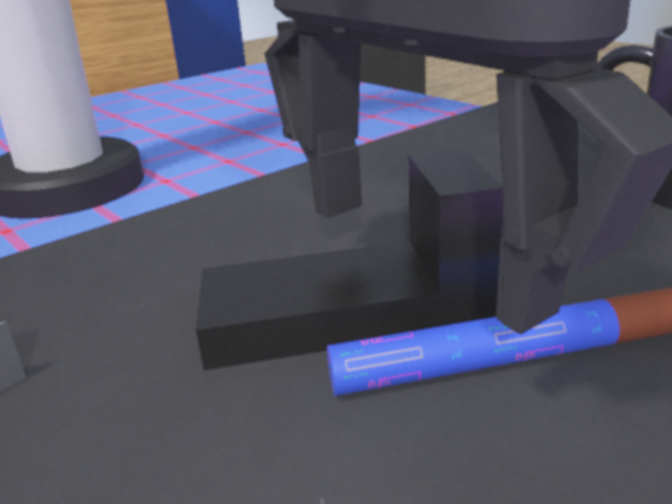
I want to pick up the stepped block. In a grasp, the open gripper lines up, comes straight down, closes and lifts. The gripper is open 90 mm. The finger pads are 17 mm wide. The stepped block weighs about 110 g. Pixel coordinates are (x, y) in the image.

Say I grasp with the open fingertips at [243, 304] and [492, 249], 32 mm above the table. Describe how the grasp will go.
A finger hits the stepped block on the way in.
